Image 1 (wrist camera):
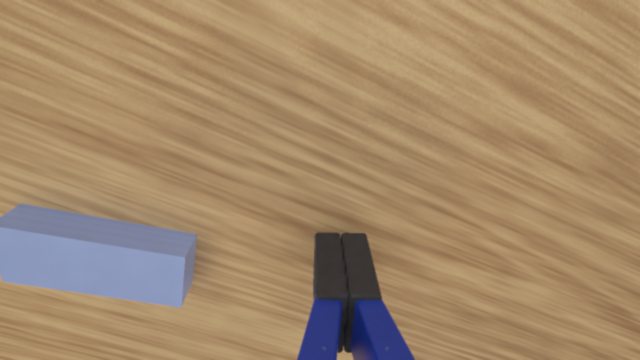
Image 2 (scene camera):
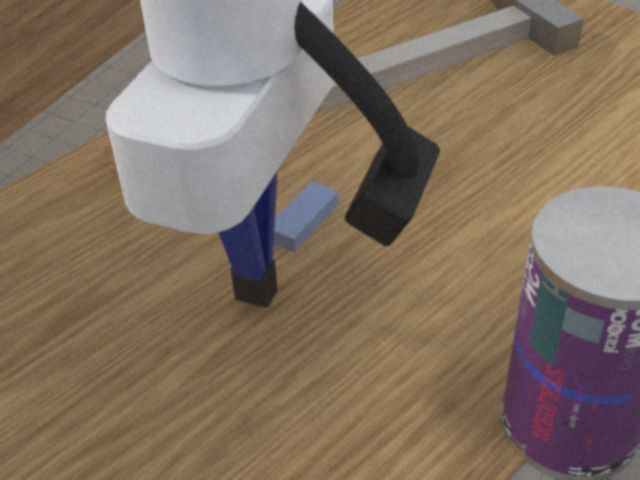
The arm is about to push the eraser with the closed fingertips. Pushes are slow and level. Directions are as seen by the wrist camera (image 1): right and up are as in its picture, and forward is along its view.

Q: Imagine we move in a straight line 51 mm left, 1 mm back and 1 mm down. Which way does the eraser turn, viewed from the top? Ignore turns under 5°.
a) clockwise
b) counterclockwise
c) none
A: c
